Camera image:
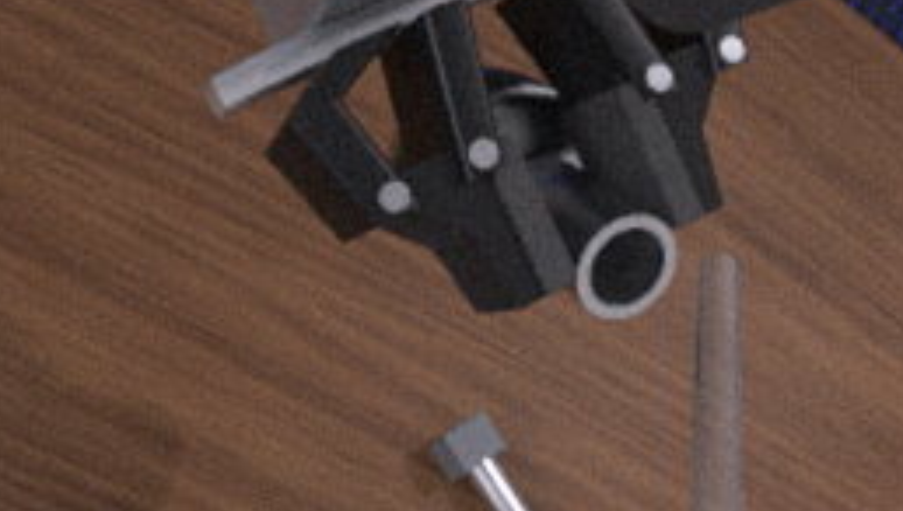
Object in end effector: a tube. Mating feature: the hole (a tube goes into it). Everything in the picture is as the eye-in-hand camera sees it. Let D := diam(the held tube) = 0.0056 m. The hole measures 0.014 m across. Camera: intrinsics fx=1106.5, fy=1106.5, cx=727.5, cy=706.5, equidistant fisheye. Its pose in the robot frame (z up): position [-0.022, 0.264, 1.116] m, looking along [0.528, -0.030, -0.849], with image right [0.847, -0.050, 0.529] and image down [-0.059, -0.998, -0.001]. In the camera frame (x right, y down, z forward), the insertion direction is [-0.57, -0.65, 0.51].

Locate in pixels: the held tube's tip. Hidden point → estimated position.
x=718, y=270
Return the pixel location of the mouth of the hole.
x=627, y=267
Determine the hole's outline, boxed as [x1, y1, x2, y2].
[589, 228, 664, 306]
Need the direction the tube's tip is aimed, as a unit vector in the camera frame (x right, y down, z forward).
[0.00, -0.82, 0.58]
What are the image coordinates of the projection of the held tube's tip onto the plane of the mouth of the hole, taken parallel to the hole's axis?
x=618, y=202
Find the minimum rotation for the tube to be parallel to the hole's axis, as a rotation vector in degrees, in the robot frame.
[-16, 21, 23]
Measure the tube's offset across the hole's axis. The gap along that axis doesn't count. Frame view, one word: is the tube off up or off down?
up
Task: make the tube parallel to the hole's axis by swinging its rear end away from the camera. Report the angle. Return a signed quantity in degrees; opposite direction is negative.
23.0
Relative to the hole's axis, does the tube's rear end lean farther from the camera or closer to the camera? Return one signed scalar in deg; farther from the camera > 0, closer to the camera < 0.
-23.0
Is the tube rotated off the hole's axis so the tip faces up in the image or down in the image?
Up
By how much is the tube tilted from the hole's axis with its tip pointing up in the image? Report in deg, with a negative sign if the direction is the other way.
26.7
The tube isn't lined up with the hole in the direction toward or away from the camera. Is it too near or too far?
Too near
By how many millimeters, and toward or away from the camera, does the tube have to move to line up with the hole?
9 mm away from the camera.
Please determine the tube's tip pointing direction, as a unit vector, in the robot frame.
[0.35, 0.80, -0.49]
